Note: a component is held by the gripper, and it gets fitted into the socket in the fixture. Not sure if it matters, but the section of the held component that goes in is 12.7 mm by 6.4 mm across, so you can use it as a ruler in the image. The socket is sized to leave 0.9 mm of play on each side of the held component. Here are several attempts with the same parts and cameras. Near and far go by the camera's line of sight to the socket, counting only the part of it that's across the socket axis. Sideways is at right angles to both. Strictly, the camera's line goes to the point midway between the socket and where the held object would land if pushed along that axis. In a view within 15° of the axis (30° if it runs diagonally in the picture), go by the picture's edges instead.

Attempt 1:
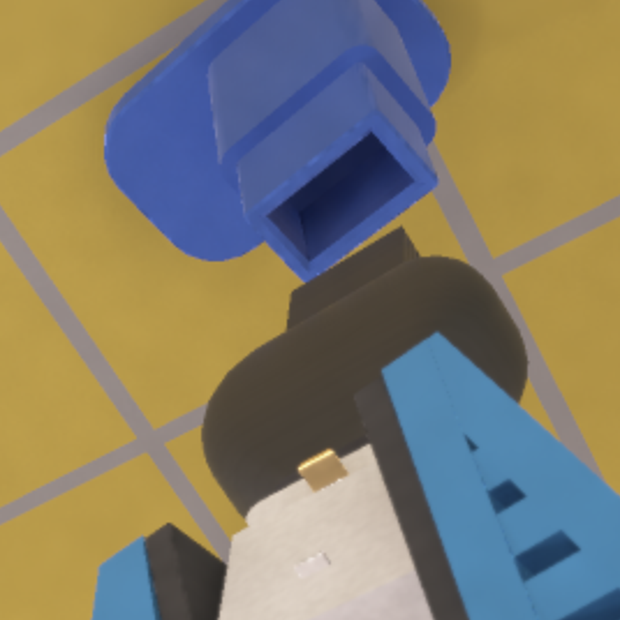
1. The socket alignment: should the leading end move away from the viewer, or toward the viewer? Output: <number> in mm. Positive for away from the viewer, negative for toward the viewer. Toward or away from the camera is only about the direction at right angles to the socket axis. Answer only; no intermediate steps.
0.0

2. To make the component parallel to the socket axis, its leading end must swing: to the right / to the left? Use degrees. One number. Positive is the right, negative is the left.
-5

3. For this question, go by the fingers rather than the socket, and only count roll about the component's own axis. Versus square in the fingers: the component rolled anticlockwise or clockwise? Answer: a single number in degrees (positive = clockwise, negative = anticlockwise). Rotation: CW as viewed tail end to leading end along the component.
7

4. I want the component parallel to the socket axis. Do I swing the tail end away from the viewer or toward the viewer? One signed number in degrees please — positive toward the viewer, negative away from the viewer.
-11
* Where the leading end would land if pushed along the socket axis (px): (339, 201)

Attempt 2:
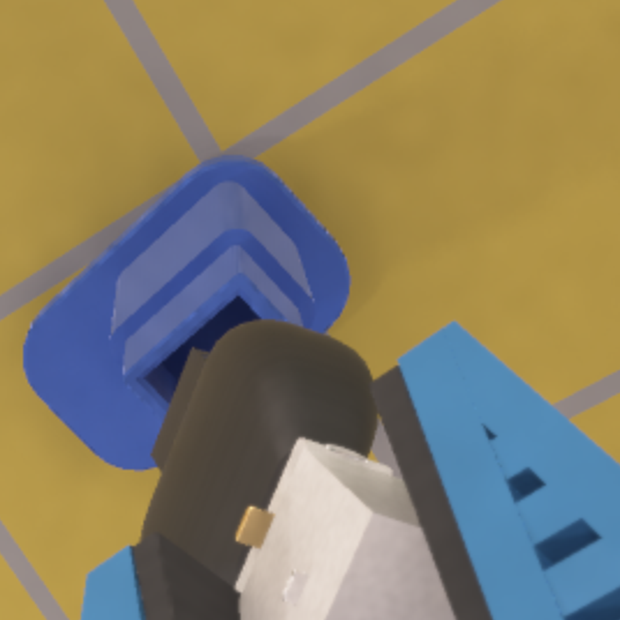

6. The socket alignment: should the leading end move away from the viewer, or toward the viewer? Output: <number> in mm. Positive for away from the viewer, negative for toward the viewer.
-1.6

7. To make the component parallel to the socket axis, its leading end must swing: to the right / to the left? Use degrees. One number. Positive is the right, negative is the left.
9

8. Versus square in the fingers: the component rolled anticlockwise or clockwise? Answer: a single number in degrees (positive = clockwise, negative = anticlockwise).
-29

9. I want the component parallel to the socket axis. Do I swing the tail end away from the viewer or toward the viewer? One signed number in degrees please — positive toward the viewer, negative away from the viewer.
-6
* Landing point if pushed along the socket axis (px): (195, 378)

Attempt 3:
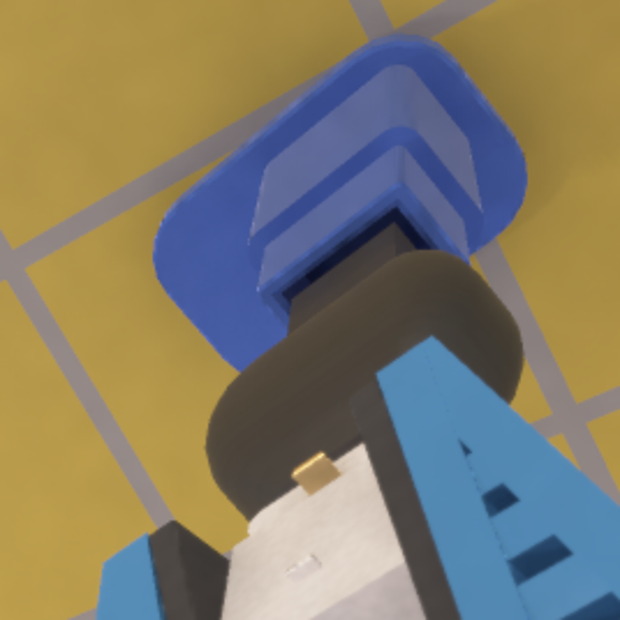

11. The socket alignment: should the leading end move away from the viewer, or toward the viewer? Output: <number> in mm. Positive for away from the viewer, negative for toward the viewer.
0.0

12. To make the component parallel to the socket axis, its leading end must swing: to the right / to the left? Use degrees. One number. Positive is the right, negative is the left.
0

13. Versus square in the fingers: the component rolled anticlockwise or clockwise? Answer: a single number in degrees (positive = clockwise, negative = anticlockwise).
0

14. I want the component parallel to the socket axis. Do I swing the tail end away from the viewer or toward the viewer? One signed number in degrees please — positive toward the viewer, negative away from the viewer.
0
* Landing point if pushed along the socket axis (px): (361, 281)

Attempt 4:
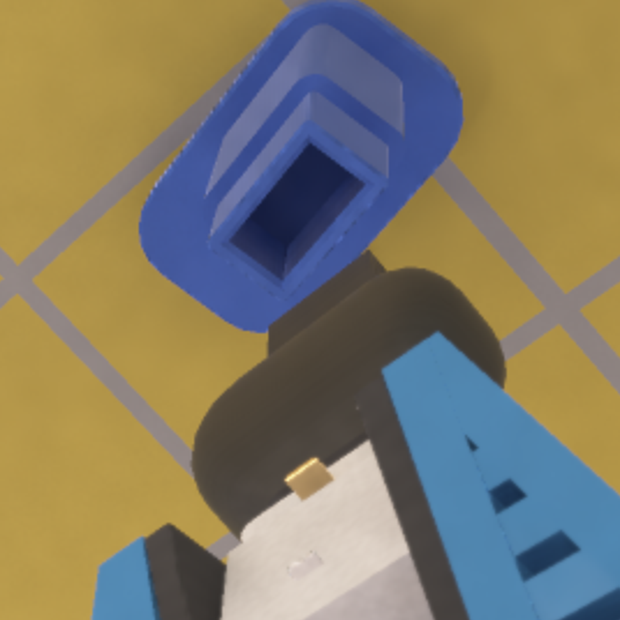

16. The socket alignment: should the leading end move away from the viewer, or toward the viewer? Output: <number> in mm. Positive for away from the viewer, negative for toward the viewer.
-3.7

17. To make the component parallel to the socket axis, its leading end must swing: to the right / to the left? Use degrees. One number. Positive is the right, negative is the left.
2

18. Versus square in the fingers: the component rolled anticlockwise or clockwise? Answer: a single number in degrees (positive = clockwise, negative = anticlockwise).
0

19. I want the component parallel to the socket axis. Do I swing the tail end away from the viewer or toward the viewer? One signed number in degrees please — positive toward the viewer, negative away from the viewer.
-3
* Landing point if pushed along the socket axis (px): (340, 247)

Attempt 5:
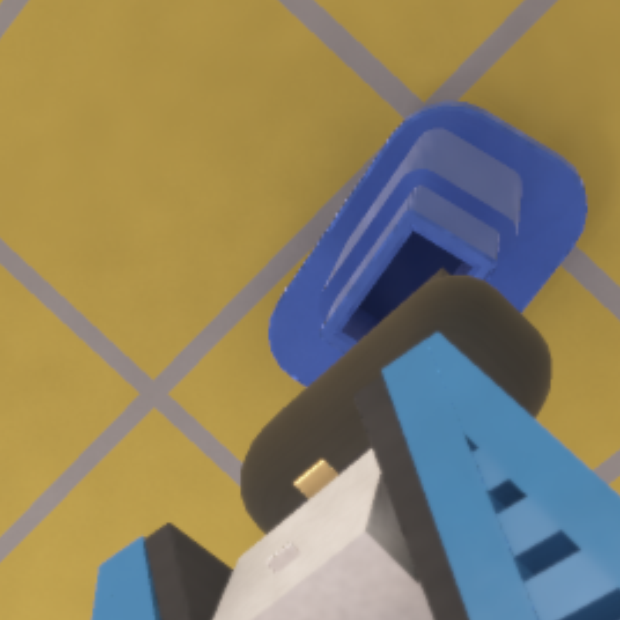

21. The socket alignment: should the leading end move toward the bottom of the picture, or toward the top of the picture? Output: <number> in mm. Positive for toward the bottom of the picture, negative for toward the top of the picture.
3.6

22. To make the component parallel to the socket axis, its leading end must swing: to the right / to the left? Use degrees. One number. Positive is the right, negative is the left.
0

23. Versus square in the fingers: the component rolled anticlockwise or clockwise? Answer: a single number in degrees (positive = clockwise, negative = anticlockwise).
-7

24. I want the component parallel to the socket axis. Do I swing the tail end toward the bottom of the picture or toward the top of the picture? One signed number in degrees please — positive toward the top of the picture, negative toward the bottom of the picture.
0
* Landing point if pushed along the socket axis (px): (431, 274)

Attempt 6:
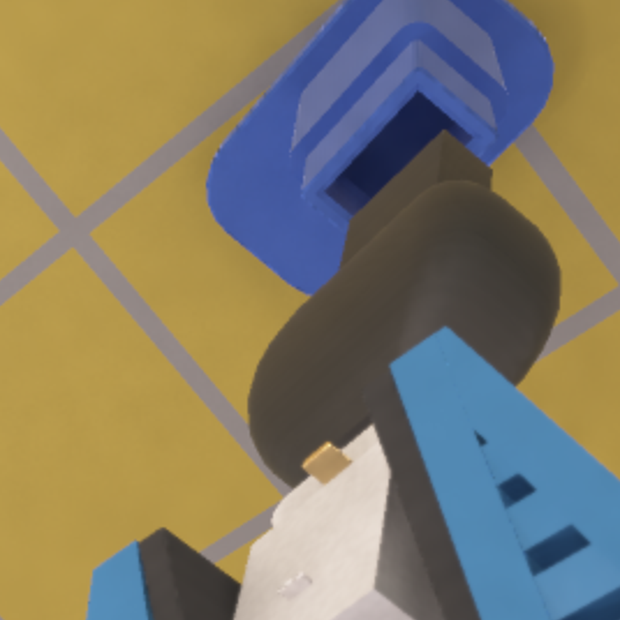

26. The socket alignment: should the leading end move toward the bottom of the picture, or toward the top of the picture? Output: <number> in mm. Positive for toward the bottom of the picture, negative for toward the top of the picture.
2.9

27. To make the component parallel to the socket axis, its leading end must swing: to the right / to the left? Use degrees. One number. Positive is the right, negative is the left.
-3

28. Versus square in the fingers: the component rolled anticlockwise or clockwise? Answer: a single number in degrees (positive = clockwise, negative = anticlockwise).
-10

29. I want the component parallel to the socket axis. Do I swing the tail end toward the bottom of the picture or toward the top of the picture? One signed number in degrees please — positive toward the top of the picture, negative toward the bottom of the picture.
9
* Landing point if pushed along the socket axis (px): (415, 142)

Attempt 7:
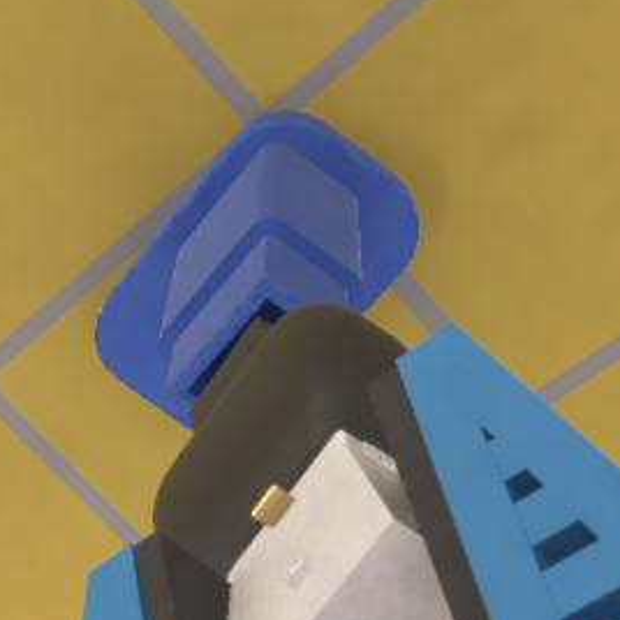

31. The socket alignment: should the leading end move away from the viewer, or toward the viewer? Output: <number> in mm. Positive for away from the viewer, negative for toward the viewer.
3.0

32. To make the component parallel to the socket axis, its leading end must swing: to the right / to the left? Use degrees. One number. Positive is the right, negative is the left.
7

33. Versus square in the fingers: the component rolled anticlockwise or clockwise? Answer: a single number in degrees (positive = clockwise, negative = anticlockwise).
-16

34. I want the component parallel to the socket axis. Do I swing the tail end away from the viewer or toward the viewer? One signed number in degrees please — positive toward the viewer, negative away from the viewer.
-11
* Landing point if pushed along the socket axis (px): (248, 343)

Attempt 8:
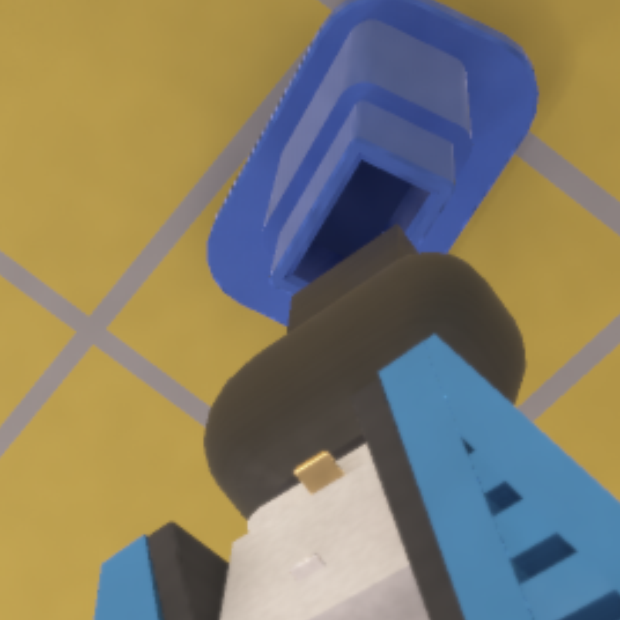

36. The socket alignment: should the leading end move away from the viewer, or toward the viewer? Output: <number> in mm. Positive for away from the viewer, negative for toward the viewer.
-1.7

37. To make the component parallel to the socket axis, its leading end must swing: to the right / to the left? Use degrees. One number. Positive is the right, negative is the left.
1

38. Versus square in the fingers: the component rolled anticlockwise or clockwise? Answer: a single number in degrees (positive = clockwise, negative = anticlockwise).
3

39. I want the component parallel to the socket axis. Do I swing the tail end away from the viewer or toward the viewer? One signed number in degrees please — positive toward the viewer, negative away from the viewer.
-2
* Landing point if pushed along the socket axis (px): (363, 252)
